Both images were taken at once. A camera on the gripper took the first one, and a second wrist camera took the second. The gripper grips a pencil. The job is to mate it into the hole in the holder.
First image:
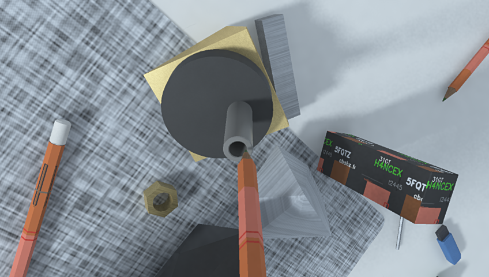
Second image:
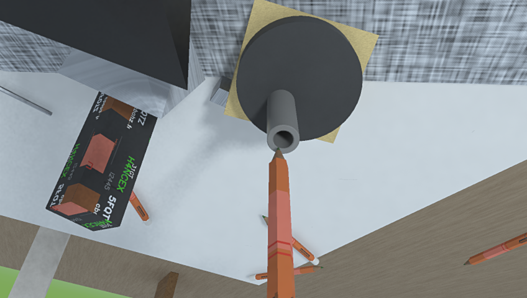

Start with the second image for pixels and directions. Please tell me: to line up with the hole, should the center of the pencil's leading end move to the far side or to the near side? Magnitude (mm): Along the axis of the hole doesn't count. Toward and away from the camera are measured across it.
near side, 3.2 mm
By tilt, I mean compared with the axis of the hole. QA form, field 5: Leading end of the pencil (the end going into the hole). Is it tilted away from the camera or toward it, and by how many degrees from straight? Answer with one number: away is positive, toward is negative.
-2.3°
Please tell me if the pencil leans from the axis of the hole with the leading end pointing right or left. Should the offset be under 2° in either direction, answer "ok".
ok
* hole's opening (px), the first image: (237, 149)
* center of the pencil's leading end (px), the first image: (245, 150)
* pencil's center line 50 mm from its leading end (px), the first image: (249, 215)
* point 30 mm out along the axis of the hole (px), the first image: (236, 185)
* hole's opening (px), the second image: (283, 140)
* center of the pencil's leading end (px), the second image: (278, 148)
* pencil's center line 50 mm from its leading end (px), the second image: (279, 223)
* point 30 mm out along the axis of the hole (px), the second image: (285, 176)
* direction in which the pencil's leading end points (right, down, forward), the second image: [0.02, -0.52, 0.85]
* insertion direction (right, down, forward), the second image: [0.01, -0.49, 0.87]
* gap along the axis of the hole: 1.4 mm
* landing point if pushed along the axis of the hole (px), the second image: (278, 146)
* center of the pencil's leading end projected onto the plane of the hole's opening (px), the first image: (245, 148)
